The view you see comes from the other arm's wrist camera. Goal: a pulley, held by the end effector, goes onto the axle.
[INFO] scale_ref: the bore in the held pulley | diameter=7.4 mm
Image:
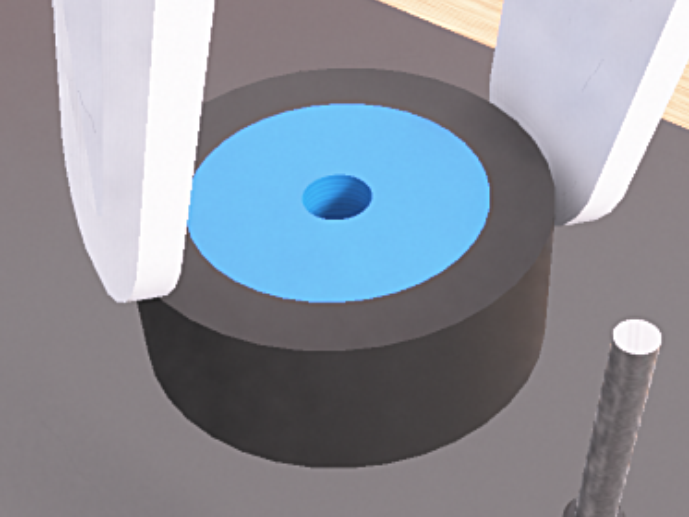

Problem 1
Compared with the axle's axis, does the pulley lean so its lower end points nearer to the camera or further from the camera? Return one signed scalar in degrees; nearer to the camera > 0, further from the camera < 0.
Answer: 1

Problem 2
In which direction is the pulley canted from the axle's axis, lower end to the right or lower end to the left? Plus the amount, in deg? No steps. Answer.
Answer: right, 3 deg

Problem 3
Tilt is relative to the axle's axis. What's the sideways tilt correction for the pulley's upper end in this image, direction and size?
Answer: Right, 3°
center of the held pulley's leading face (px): [345, 323]
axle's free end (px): [637, 336]
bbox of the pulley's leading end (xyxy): [149, 195, 544, 473]
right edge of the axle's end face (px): [661, 339]
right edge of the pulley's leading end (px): [544, 336]
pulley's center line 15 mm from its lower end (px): [338, 218]
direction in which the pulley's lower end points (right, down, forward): [0.04, 0.58, 0.81]
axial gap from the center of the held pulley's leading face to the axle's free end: 1.8 mm
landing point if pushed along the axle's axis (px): [345, 334]
